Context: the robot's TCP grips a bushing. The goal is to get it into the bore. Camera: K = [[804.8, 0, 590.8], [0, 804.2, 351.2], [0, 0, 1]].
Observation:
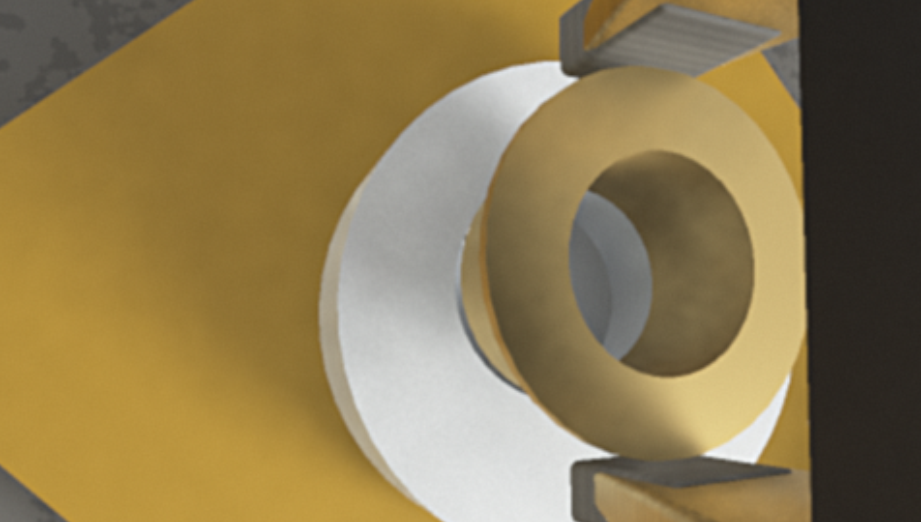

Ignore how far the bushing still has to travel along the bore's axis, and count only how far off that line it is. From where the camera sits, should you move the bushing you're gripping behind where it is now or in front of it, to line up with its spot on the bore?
Behind
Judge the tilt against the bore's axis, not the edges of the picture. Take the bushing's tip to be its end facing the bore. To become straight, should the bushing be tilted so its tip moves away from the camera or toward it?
It should be tilted so its tip moves away from the camera.
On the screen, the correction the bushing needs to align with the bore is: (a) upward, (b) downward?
(b) downward
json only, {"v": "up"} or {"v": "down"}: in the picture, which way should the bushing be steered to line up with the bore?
{"v": "down"}
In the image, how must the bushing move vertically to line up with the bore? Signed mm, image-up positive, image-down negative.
-0.8 mm
